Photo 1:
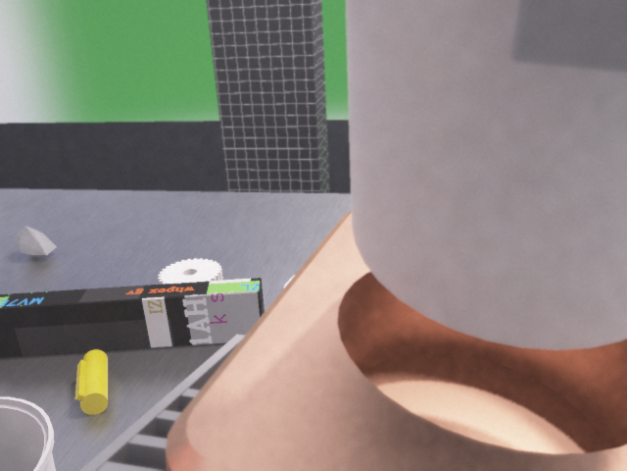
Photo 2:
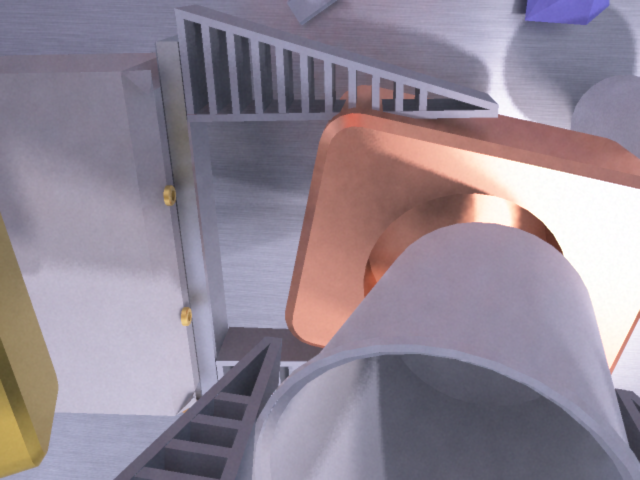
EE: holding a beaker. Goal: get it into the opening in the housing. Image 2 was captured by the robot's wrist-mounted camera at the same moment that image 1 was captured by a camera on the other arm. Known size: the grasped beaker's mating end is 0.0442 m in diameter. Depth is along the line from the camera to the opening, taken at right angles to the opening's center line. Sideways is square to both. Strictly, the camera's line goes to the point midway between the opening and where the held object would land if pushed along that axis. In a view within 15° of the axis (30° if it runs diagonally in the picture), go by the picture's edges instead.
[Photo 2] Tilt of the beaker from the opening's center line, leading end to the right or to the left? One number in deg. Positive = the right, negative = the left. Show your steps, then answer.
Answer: Leading end at (481, 319)
30 mm back along its center line: (461, 402)
If it were straight, that would be at (504, 412)
The difference has a component of 39.6 px to the left
At about 6.07 px/mm, that's 39.6 / 6.07 = 6.5 mm
Its tail end leans asin(6.5 / 30) = 13° that way, so its leading end points to the right
Answer: 13
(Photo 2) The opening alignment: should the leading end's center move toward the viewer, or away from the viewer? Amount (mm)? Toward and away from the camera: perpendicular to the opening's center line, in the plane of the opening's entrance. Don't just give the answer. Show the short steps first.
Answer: Photo 2: leading end at (481, 319), opening at (463, 288)
Photo 1: leading end at (507, 227), opening at (495, 330)
Let g be the gap along the axis, d the offset away from photo 2's camera, and s the offset to the right in photo 2
s ≈ 2.4 mm
In photo 2 it looks 7.2 mm out along the axis: 0.48 g + 0.88 d - 0.01 s = 7.2
In photo 1 it looks 14.4 mm out along the axis: 0.84 g + 0.27 d + 0.46 s = 14.4
Solving: g = 16.0 mm, d = -0.5 mm
Answer: Away, 0.5 mm
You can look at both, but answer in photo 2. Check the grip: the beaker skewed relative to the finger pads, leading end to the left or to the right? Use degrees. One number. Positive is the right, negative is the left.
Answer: 14
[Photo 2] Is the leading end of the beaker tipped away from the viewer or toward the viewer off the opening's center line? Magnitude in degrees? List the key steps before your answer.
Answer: Leading end at (481, 319)
30 mm back along its center line: (461, 402)
If it were straight, that would be at (504, 412)
The difference has a component of 12.6 px toward the viewer
At about 4.83 px/mm, that's 12.6 / 4.83 = 2.6 mm
Its tail end leans asin(2.6 / 30) = 5° that way, so its leading end points away from the viewer
Answer: Away, 5°
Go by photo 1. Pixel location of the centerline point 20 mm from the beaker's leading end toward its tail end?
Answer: (542, 96)
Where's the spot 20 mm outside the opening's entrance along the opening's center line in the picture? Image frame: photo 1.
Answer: (524, 207)
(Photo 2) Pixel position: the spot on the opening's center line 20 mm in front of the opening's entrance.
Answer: (472, 333)
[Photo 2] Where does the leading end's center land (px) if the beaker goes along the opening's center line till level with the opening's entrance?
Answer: (472, 284)
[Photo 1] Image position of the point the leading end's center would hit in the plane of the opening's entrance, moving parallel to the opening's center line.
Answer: (487, 321)
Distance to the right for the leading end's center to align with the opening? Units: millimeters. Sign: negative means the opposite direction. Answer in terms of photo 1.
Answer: 1.5
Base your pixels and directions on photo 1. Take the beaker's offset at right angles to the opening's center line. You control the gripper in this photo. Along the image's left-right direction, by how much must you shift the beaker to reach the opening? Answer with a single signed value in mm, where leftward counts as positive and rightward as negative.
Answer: -1.5 mm
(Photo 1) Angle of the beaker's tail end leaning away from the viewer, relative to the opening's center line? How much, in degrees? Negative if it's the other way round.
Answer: -13
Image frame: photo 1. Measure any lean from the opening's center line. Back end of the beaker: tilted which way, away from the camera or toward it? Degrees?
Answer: Toward the camera, 13°
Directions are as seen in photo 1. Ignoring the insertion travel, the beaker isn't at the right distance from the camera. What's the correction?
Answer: Bring it closer to the camera.
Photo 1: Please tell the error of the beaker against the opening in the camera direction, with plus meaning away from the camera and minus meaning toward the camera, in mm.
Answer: +1.8 mm
